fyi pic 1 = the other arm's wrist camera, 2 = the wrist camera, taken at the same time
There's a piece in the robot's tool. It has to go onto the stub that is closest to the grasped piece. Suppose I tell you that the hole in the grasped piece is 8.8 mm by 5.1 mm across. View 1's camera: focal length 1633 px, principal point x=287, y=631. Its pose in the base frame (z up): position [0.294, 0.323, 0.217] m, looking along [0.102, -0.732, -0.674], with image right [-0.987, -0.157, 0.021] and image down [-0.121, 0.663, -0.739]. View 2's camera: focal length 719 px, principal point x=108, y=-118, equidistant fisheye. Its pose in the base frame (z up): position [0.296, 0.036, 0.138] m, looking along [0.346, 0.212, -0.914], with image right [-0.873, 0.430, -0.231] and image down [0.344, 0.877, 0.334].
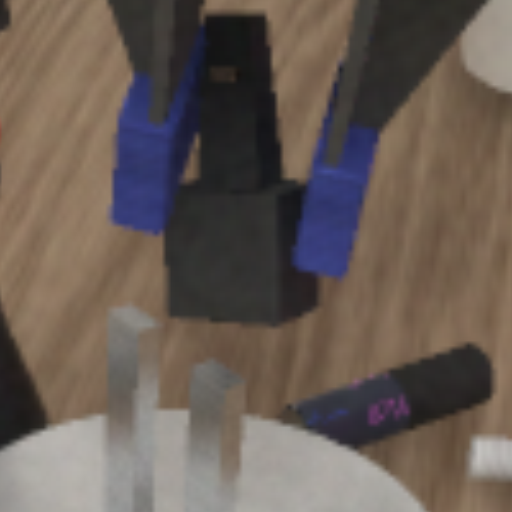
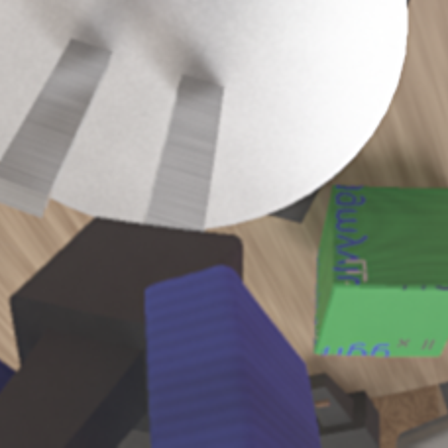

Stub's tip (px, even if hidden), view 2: x=167, y=246

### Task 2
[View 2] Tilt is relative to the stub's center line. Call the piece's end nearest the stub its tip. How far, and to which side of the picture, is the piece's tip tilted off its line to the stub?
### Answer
15° to the right

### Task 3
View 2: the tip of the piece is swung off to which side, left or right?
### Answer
right
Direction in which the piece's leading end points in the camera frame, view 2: [0.43, -0.06, 0.90]

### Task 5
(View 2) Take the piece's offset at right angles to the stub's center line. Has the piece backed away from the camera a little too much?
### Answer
No

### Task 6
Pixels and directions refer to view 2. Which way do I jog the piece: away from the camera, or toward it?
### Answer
away

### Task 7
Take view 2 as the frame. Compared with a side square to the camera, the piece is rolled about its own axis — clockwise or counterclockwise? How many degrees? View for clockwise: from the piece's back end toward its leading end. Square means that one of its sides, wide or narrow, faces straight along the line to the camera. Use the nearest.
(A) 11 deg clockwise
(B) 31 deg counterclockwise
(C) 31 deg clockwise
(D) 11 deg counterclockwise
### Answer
B
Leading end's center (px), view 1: x=243, y=312
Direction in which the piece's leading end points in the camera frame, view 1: [0.01, 0.92, 0.39]
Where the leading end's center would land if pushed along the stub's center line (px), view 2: x=178, y=227
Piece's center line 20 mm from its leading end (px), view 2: x=96, y=372
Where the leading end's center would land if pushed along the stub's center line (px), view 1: x=239, y=367
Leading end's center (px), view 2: x=167, y=278
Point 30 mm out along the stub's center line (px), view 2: x=126, y=420

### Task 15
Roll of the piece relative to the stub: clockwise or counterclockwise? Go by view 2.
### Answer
Counterclockwise

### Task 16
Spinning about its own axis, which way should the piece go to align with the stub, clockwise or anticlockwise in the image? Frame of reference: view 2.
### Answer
It should go clockwise.

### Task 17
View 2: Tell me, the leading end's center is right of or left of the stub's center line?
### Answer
Right

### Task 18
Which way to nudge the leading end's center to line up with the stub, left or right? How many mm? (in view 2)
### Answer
0.8 mm left

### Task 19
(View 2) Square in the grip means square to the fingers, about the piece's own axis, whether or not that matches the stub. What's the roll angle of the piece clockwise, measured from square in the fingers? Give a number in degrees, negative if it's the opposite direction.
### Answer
+20
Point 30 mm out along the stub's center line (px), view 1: x=231, y=199
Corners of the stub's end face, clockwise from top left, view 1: x=191, y=367, x=213, y=359, x=247, y=381, x=225, y=389

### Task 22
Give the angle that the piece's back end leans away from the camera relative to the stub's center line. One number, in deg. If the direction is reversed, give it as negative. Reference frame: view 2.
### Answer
-9
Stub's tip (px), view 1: x=219, y=374
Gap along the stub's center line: 10.0 mm

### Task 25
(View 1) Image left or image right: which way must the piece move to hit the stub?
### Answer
Image left

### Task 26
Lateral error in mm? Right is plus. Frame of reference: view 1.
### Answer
3.2 mm

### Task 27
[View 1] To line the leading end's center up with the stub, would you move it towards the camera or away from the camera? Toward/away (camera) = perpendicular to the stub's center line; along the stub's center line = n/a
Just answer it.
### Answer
Towards
